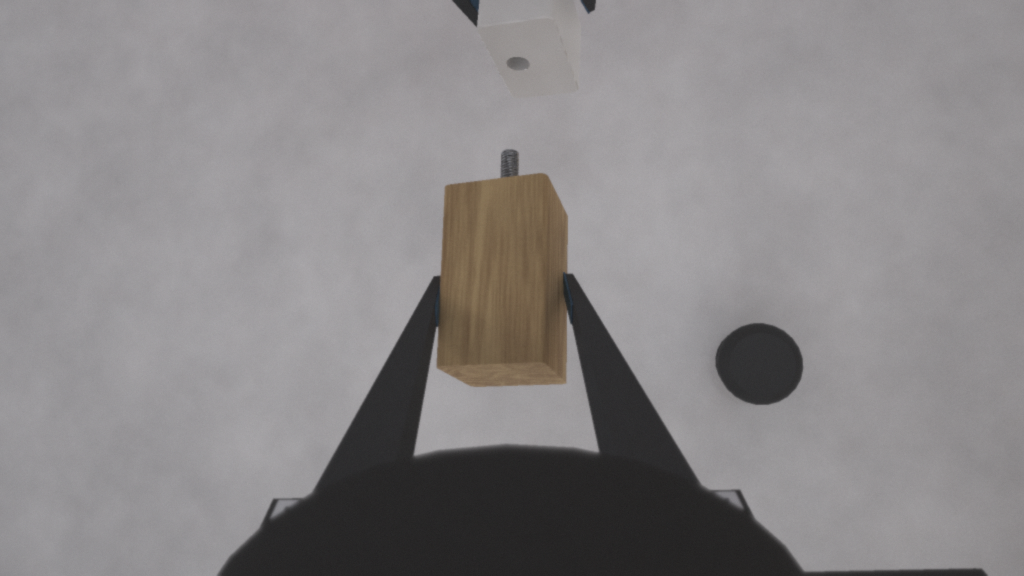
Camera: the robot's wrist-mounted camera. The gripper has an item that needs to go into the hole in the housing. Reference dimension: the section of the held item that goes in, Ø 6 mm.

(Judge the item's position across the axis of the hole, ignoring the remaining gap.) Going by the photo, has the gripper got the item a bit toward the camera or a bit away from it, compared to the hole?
A bit away from the camera, 11 mm.
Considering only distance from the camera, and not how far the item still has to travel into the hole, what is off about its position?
It is too far from the camera
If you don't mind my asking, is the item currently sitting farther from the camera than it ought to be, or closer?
farther
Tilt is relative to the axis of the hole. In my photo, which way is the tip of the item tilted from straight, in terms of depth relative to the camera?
Away from the camera
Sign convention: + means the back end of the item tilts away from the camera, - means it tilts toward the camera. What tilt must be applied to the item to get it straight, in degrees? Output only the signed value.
+4
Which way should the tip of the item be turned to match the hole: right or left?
Right
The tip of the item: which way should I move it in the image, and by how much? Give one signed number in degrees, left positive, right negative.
-2°
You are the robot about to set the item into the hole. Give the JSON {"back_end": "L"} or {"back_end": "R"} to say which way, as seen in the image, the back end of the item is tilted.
{"back_end": "R"}
